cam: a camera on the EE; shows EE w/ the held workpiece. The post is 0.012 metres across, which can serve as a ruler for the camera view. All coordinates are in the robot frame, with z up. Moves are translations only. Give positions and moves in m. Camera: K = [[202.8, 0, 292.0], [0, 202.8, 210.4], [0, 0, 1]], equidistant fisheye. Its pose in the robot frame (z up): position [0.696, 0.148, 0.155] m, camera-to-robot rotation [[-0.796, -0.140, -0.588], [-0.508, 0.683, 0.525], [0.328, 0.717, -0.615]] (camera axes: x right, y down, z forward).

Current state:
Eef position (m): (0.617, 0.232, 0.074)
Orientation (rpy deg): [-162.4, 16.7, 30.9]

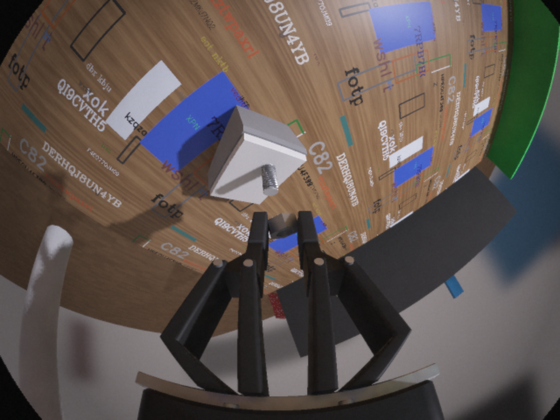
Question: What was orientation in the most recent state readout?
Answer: [-162.4, 16.7, 30.9]
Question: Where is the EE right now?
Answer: (0.617, 0.232, 0.074)
